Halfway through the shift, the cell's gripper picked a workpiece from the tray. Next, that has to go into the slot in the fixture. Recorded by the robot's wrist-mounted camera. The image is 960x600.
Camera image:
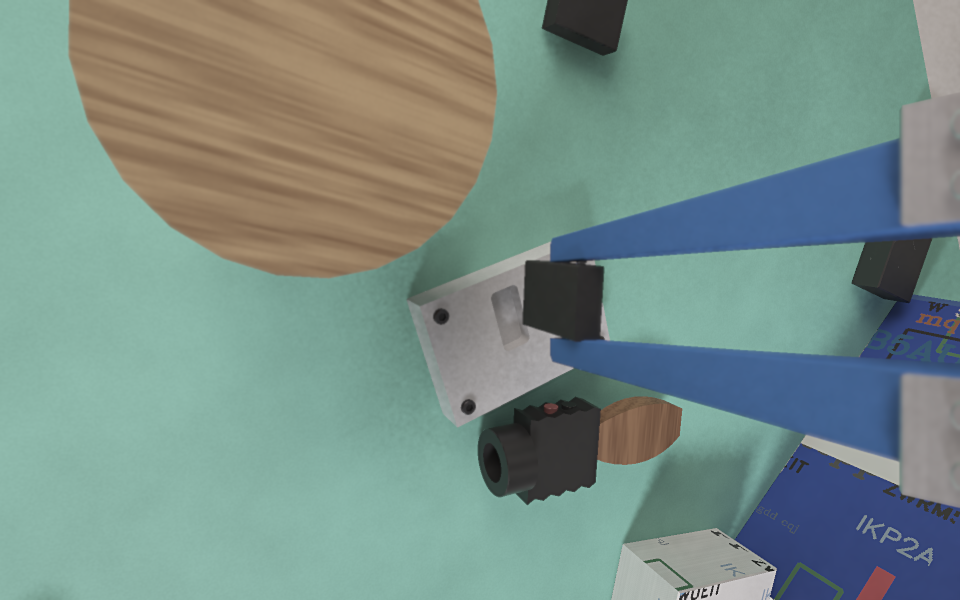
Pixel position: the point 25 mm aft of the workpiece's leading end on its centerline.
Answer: [586, 303]
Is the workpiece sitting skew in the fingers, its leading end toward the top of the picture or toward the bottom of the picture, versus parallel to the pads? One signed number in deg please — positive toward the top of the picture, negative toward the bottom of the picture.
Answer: 6.8
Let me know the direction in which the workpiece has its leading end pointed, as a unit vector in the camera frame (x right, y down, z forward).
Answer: [-0.42, -0.12, 0.90]
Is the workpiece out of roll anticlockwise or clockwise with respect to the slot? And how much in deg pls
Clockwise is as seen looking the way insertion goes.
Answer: Clockwise, 20.2°
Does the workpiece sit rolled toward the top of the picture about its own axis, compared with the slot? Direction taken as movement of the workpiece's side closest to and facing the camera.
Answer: Yes
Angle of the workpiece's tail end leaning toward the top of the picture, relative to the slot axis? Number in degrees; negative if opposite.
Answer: 3.1
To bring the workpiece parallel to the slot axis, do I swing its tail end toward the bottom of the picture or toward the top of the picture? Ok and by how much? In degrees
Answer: Down, 3.1°
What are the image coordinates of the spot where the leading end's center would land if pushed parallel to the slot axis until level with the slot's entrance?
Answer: [500, 281]
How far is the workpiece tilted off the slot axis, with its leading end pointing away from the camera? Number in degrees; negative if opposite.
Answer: 3.1
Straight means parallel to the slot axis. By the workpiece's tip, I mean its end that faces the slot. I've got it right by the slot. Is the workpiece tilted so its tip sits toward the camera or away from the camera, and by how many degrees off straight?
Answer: Tip away from the camera, 3.1°
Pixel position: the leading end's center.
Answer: [535, 292]
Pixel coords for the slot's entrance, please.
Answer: [510, 318]
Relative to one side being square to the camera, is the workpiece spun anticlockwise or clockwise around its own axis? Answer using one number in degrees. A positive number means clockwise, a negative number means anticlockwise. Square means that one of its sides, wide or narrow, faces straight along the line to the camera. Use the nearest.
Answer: -10.8
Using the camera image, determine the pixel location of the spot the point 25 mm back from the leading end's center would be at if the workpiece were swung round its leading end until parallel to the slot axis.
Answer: [588, 310]
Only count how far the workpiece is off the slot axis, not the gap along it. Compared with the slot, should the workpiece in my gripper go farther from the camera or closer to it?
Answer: It should go farther from the camera.
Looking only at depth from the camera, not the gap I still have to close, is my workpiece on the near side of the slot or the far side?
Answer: It's on the near side.
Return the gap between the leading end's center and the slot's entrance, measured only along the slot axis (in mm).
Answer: 21.0 mm
